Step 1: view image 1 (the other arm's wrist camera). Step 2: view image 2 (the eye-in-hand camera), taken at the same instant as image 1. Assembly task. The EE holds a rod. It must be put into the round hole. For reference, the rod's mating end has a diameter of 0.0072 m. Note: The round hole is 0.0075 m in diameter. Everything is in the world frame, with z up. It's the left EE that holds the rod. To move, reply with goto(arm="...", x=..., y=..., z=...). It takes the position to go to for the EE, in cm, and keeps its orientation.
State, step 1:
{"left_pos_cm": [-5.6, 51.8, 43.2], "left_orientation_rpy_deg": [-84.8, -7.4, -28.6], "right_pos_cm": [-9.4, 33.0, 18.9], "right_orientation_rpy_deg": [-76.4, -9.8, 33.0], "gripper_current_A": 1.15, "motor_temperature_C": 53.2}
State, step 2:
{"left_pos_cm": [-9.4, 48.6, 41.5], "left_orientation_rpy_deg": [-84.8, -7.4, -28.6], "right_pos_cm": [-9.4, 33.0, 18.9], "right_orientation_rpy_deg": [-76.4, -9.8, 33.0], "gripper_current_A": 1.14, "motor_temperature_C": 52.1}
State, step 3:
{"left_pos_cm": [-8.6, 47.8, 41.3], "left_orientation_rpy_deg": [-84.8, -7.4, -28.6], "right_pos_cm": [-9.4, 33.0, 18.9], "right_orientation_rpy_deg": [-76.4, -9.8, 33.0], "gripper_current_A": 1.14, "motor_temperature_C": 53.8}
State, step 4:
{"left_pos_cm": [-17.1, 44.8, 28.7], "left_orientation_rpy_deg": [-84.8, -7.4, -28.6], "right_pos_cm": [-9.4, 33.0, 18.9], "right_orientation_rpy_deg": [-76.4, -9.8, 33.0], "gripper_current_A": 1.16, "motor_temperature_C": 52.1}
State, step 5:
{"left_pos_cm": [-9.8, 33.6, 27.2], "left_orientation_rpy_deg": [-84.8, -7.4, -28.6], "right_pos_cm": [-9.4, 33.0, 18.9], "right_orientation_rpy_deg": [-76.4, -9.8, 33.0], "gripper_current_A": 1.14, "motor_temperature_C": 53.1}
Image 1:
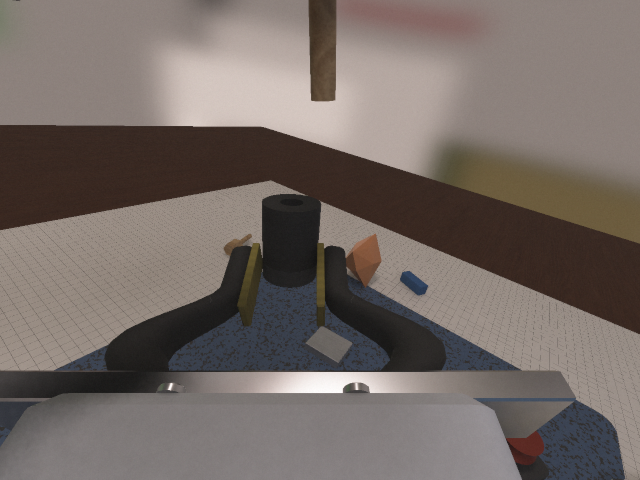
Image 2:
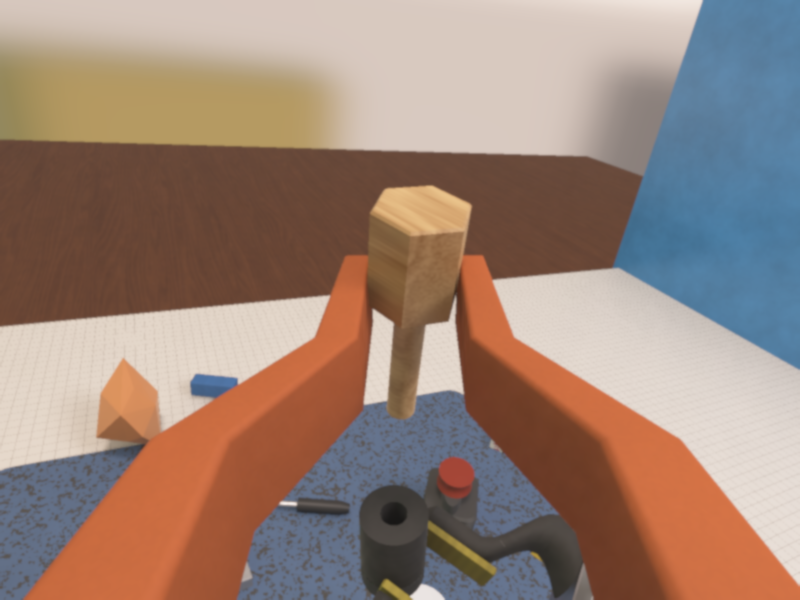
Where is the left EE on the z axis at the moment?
27.2
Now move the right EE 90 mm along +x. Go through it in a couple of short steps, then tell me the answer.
Now at [-9.4, 33.0, 18.9]
Move by [9.0, 0.0, 0.0]
x: -9.4 + 9.0 = -0.4
y: 33.0 + 0.0 = 33.0
z: 18.9 + 0.0 = 18.9
=> goto(arm="right", x=-0.4, y=33.0, z=18.9)
